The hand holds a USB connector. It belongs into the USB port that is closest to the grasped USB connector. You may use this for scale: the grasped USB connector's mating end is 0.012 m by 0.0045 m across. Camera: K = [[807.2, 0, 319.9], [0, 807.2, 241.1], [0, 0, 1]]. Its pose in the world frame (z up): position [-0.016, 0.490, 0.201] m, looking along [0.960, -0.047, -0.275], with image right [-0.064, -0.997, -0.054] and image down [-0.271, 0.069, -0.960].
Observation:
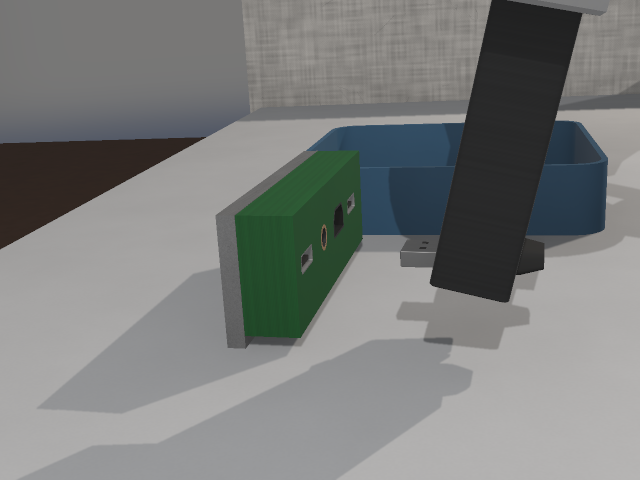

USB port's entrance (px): (306, 258)
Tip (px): (403, 252)
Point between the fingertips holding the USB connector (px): (472, 268)
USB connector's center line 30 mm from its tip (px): (515, 255)
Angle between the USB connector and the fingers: 77 degrees
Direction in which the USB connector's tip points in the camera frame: [-0.97, -0.02, 0.26]
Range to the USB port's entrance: 23.0 cm
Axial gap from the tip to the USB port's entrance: 28 mm
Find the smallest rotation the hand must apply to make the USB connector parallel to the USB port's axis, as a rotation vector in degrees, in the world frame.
[0, 0, 2]
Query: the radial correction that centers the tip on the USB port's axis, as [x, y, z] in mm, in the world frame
[-0.2, 0.1, -2.2]
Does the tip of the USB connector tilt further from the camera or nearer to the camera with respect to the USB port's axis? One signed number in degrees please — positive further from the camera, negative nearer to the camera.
2
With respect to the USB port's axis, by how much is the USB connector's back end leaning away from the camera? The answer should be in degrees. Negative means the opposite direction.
-2
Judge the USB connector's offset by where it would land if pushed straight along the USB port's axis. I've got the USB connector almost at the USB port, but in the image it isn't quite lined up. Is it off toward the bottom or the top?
top
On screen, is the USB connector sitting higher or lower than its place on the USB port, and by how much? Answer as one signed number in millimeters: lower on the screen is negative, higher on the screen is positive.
+2 mm
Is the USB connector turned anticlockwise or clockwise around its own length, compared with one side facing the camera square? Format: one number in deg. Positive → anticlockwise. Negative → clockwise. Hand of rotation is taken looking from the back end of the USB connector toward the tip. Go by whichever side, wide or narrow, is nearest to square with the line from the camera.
17
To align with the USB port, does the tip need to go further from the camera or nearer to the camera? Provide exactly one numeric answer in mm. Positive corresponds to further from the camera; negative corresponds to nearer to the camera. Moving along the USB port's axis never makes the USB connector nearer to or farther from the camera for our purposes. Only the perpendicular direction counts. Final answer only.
0
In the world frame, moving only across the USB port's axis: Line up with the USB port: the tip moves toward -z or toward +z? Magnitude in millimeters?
-z, 2 mm
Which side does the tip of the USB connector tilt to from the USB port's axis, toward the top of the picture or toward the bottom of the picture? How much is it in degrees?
Up, 1 degree
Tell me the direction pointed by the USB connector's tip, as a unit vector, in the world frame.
[0.32, 0.95, 0.00]
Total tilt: 2 degrees
